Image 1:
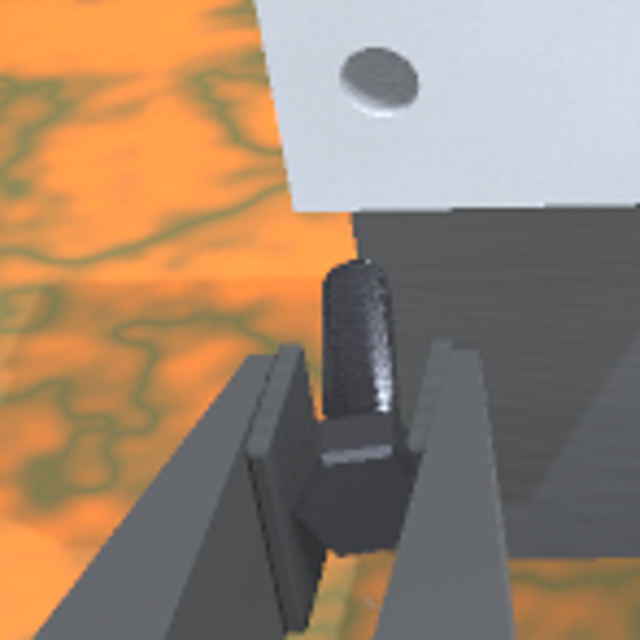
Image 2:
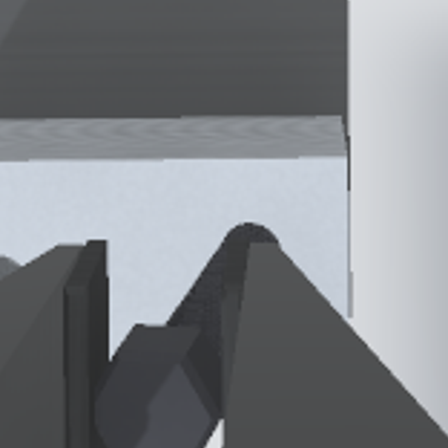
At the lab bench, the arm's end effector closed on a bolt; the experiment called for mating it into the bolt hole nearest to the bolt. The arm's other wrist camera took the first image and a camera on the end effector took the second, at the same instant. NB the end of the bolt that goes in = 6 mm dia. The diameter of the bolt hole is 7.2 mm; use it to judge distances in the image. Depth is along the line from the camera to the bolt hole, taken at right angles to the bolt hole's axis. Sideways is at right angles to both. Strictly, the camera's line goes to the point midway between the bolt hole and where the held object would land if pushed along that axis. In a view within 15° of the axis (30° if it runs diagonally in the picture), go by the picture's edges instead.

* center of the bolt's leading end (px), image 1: (356, 288)
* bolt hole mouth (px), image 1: (379, 82)
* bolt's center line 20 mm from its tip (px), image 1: (360, 403)
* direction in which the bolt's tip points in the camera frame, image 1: [-0.20, -0.49, 0.85]
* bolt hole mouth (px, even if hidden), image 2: (257, 285)
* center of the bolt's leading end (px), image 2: (252, 251)
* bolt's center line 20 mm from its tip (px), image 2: (201, 334)
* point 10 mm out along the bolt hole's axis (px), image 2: (255, 313)
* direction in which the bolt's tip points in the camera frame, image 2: [0.19, -0.08, 0.98]
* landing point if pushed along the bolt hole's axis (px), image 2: (257, 200)
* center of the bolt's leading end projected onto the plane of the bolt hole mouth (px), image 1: (392, 168)
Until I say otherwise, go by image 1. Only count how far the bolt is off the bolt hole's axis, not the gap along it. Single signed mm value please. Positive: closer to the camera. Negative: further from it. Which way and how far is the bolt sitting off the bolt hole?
-8.5
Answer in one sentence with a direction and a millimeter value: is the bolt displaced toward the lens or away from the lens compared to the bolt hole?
It is displaced 8.5 mm away from the lens.
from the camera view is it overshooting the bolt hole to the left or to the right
to the right
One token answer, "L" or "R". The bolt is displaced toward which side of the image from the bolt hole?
R
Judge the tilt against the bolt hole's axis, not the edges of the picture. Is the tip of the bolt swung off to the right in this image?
No.
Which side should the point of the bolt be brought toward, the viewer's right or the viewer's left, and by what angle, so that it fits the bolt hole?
The viewer's right, 8.4°
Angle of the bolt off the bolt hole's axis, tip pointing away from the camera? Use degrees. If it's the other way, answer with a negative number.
8.6
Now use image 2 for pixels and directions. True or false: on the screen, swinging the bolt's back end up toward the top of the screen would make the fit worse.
False
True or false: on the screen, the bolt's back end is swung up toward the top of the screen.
False
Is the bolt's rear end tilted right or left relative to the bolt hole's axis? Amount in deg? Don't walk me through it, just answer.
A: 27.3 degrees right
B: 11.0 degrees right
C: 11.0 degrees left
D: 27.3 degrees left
C
